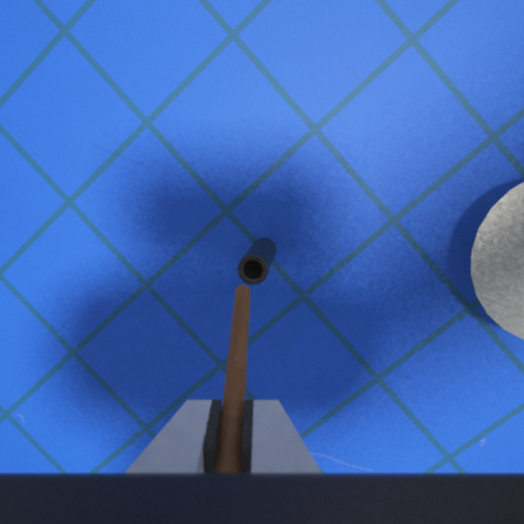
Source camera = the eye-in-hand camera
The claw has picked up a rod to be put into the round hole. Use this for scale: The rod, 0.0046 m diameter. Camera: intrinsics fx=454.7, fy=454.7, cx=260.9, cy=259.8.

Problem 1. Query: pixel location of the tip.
(242, 291)
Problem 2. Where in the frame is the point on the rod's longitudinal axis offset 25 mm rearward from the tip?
(238, 340)
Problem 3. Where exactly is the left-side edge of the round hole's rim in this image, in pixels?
(242, 269)
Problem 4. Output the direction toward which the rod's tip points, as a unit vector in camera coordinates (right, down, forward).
[0.00, -0.42, 0.91]
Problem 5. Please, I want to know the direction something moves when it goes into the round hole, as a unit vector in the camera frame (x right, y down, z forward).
[0.09, -0.18, 0.98]
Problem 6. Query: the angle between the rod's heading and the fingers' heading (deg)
12
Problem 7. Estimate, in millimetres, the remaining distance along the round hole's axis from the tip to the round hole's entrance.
Hard to tell from nearly end-on: probably 0 to 14 mm. A side view would settle it.
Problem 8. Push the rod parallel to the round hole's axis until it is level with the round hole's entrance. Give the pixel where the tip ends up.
(244, 288)
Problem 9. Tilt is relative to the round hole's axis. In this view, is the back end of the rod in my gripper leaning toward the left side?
No
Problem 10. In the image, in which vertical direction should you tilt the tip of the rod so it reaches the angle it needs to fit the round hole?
Down
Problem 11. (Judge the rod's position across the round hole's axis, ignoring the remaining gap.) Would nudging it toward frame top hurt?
No
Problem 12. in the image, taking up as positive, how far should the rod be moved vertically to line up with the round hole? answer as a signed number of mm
+5.8 mm
